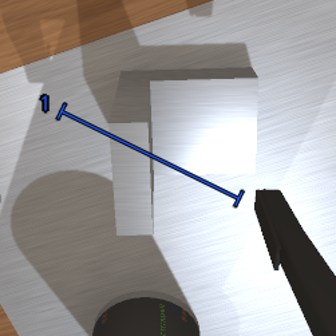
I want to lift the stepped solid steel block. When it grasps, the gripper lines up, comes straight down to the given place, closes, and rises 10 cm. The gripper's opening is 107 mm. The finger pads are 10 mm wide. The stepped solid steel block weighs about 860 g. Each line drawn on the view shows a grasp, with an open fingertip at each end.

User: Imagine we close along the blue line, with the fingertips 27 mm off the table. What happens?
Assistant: It swings in the fingers, since they grip too far from its center of mass.
